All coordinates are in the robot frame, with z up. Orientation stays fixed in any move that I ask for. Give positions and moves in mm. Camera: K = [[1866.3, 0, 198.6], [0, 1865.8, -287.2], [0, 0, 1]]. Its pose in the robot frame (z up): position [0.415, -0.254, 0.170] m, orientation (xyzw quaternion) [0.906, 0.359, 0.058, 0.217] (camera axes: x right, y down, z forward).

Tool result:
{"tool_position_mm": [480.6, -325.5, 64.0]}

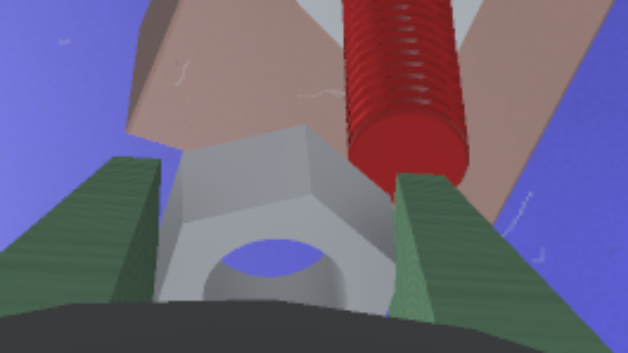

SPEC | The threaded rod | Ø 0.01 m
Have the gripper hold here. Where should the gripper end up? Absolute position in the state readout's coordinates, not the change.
[480.6, -325.5, 64.0]
